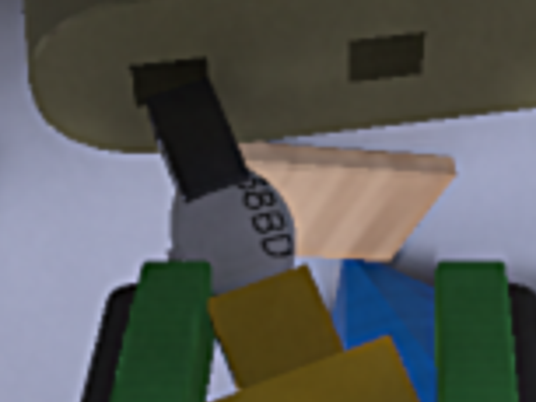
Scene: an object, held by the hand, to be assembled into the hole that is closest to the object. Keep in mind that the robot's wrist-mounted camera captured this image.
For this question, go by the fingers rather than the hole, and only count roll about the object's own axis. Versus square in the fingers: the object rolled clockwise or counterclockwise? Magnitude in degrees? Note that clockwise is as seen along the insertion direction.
counterclockwise, 0.1°
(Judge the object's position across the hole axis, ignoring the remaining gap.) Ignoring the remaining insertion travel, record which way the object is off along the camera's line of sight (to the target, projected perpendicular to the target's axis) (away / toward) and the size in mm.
Away, 2 mm
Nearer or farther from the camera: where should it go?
nearer
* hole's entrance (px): (171, 82)
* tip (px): (179, 104)
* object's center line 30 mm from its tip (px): (294, 380)
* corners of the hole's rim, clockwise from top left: (128, 65), (207, 56), (211, 98), (136, 107)
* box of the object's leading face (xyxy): [143, 75, 214, 132]
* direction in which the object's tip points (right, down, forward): [-0.38, -0.81, 0.45]
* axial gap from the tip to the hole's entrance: 1 mm
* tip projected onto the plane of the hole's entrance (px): (178, 92)
